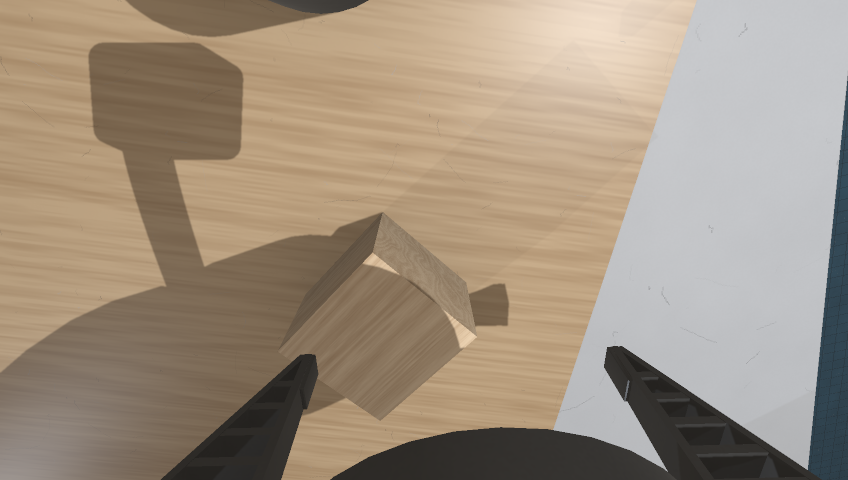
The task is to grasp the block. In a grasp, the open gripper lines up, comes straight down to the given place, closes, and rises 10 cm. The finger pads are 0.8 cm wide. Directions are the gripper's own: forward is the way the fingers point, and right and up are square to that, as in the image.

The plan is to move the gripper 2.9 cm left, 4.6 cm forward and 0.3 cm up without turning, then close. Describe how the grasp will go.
It slips out as the fingers close.

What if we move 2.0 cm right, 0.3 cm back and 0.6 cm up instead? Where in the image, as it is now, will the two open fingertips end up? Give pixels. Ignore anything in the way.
[377, 352] and [677, 345]

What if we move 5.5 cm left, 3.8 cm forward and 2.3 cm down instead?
[212, 353] and [428, 347]
